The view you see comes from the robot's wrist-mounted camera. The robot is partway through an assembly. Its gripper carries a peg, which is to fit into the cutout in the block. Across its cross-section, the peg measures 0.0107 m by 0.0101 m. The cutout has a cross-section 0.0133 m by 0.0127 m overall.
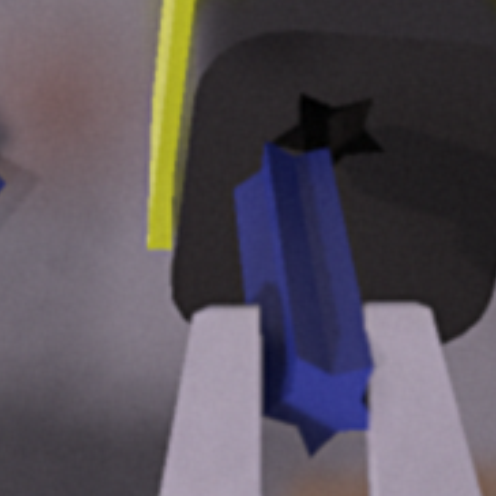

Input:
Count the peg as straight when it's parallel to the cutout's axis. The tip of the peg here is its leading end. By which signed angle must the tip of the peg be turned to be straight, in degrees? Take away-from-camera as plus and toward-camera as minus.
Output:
-11°

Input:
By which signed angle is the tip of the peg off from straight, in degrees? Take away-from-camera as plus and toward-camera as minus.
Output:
+11°

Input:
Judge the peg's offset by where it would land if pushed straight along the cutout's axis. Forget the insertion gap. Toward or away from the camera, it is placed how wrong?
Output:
Too much toward the camera

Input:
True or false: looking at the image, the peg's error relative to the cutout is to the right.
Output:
False

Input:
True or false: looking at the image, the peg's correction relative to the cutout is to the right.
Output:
True

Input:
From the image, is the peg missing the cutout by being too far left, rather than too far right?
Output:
Yes

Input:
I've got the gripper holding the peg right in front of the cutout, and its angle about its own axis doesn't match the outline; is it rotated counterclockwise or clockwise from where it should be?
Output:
It's rotated 5° clockwise from where it should be.

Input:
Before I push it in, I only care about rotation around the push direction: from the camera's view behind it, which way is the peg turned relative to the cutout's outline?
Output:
Clockwise

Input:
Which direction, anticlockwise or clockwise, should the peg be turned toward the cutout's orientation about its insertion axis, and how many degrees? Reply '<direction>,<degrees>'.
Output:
anticlockwise,5

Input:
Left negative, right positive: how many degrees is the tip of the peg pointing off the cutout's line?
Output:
-3°

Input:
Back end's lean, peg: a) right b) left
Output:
a

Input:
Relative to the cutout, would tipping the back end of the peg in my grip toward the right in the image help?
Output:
No
